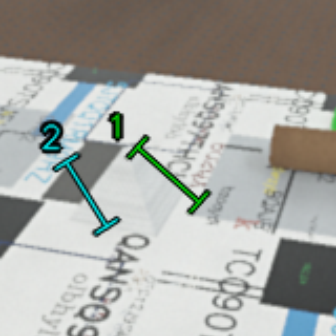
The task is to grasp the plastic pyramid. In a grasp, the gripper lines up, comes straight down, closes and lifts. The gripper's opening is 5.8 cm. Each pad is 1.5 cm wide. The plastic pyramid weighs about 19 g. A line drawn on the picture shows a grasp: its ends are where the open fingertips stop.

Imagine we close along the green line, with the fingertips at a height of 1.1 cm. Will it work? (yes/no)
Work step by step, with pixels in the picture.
Open fingertips: (137, 147) and (199, 202)
Way in: clear.
The fingers overlap it by 0.9 cm from their tips.
They meet a corner or a slope.
That's too steep for friction to hold.
Answer: no
